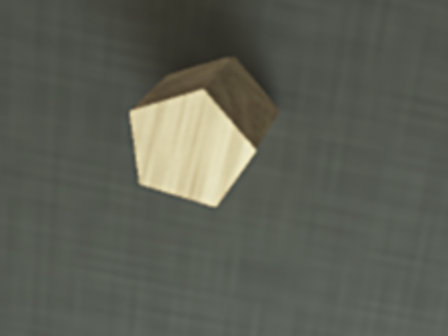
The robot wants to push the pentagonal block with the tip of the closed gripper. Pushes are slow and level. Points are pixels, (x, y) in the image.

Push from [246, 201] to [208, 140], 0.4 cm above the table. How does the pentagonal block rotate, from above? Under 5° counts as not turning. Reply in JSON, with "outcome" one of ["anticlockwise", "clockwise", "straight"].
{"outcome": "clockwise"}
